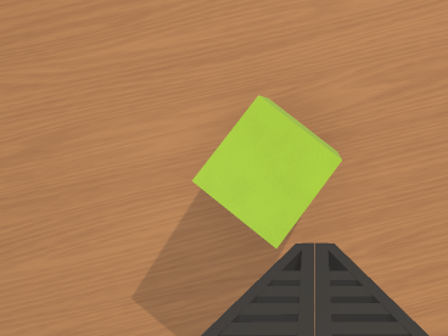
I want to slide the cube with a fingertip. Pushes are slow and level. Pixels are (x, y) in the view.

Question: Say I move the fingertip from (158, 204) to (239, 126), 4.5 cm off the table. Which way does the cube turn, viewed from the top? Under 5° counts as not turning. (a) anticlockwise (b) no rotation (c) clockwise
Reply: c
